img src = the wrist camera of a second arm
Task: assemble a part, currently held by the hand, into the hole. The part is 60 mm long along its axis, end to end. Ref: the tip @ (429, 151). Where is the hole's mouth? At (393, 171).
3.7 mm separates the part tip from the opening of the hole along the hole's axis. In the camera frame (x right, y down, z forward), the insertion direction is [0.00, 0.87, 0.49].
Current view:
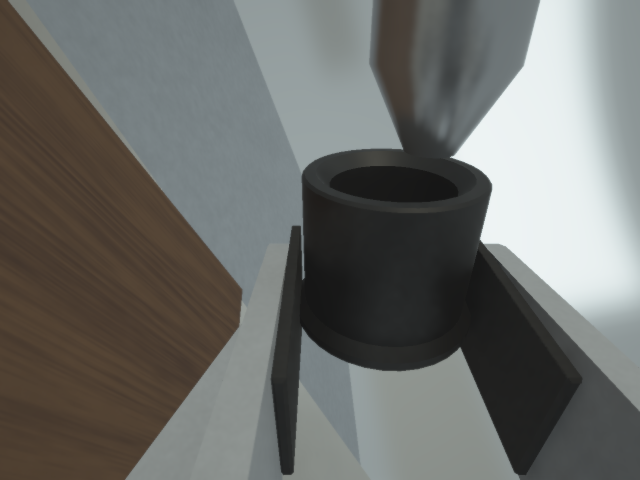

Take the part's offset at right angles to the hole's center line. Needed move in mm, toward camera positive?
-2.0 mm

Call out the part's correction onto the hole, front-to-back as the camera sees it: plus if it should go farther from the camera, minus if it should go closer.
+2.0 mm
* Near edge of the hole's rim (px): (387, 195)
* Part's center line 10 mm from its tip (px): (442, 62)
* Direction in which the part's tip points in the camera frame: [0.00, 0.87, 0.48]
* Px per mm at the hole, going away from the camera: 2.3
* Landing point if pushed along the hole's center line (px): (425, 179)
